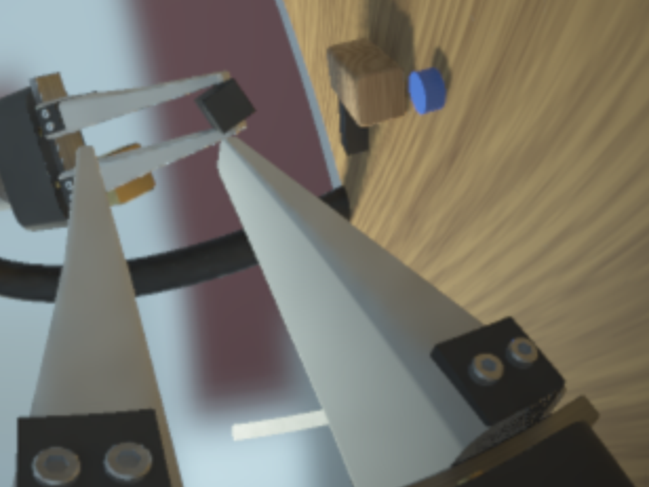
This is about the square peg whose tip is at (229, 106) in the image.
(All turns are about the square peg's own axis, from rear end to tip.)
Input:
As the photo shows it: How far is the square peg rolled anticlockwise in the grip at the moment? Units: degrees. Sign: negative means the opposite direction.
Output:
15

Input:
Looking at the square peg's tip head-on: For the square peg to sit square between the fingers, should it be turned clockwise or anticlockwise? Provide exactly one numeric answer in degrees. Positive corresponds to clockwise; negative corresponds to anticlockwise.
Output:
15

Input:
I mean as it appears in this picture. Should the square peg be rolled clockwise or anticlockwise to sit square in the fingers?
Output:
clockwise

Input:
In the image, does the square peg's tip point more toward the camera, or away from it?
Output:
toward

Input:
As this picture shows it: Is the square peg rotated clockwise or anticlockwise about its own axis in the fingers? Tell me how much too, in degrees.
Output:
anticlockwise, 15 deg
